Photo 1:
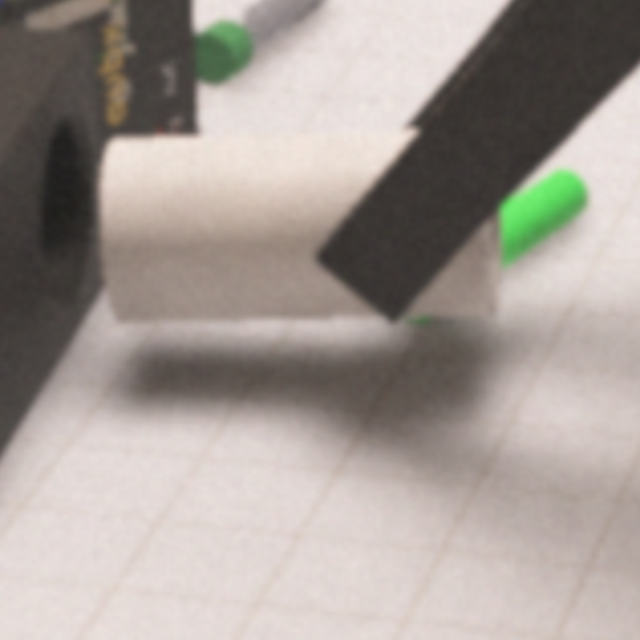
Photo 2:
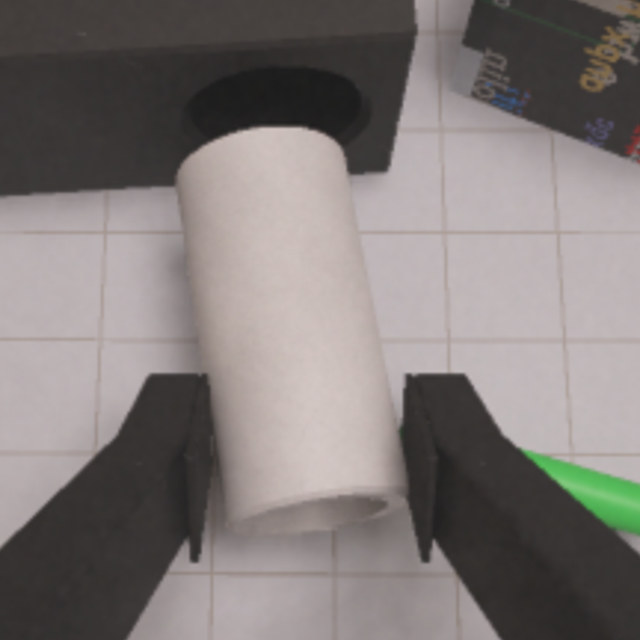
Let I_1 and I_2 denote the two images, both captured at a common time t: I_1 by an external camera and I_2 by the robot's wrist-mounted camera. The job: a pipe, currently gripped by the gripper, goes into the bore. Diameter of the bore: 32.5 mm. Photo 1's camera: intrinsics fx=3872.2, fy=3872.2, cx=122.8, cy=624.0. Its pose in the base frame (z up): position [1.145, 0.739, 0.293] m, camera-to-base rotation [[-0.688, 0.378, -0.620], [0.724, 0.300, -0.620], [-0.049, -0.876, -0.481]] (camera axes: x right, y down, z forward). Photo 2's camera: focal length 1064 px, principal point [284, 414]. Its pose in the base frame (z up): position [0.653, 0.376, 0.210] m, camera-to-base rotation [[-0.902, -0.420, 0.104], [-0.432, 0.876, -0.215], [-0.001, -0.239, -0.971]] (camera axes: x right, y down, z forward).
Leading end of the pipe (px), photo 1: [117, 232]
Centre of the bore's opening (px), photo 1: [67, 209]
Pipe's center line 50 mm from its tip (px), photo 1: [400, 224]
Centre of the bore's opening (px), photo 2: [276, 119]
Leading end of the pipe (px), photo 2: [260, 174]
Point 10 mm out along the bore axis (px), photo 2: [280, 167]
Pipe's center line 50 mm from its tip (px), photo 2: [303, 425]
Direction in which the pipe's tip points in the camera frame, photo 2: [-0.16, -0.95, 0.28]
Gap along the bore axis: 10 mm
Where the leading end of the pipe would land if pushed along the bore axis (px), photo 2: [257, 126]
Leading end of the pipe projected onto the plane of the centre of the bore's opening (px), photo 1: [62, 229]
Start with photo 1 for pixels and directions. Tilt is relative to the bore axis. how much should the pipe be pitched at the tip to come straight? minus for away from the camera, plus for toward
-4°
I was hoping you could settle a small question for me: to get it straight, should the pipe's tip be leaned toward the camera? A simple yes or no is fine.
No
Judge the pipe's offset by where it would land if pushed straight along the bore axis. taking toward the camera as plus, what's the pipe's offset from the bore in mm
+3 mm
